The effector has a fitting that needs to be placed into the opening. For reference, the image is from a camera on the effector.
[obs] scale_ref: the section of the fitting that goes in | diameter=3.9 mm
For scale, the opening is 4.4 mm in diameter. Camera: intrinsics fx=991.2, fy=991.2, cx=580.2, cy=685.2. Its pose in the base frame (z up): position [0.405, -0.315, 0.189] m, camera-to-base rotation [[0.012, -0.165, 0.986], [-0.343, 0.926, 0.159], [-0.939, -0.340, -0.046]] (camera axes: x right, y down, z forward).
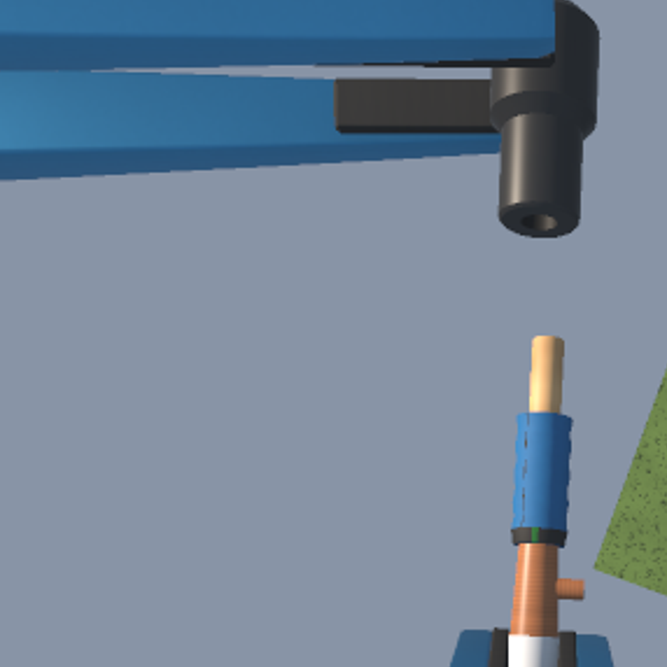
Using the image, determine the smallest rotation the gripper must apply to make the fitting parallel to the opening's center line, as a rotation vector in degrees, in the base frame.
[0, 0, 0]
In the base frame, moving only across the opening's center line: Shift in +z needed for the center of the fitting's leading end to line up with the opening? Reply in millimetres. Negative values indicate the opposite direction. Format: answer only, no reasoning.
1.7
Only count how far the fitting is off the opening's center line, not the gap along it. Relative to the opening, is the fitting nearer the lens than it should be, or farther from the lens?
Nearer
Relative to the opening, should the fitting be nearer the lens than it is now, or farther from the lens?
Farther
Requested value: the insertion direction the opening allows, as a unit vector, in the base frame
[0.12, -0.94, 0.30]
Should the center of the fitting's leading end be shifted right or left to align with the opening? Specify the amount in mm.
Left, 1.7 mm
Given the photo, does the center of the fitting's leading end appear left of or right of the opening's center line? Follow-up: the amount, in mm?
Right, 1.7 mm
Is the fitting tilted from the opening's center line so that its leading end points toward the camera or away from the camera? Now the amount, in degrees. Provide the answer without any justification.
0°
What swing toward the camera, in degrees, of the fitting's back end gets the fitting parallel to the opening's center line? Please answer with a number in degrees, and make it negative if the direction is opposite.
0
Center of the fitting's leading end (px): [548, 340]
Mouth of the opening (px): [538, 222]
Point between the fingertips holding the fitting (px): [533, 649]
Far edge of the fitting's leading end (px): [548, 345]
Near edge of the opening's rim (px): [539, 215]
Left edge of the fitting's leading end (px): [532, 339]
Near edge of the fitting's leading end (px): [548, 335]
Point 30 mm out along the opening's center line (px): [529, 471]
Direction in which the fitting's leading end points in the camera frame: [0.05, -1.00, -0.04]
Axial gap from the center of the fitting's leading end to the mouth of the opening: 14.3 mm
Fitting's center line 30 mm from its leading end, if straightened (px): [538, 588]
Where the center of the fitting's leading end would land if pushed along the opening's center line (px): [553, 220]
